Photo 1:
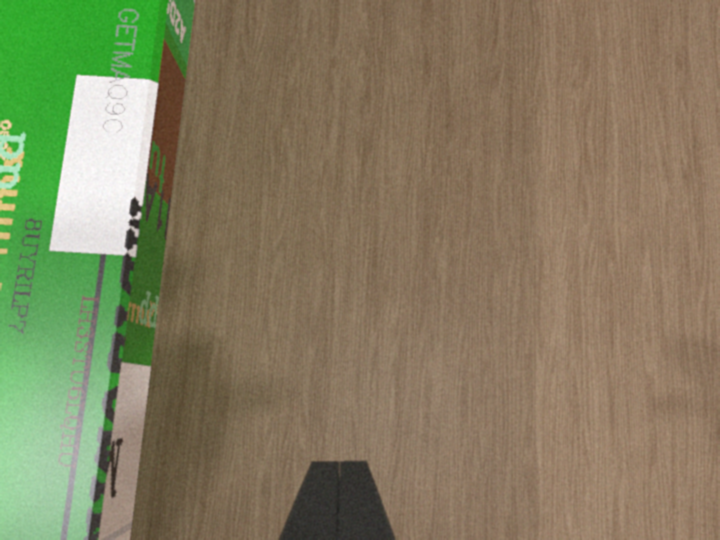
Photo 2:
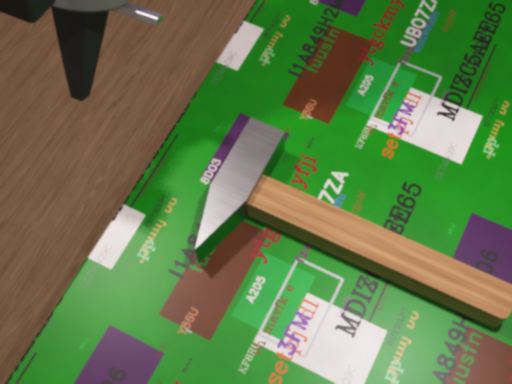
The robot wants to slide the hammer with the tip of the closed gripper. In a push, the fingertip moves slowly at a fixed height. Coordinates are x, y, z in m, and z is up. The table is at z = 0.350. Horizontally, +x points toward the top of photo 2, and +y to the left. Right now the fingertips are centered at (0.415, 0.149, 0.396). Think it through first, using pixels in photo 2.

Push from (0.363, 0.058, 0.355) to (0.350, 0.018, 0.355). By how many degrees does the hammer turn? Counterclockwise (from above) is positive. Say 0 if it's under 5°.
Center of mass: (254, 187)
Path: (194, 176) to (242, 190)
The line of the push goes through the center of mass.
That leaves almost no lever to turn it.
Answer: 0
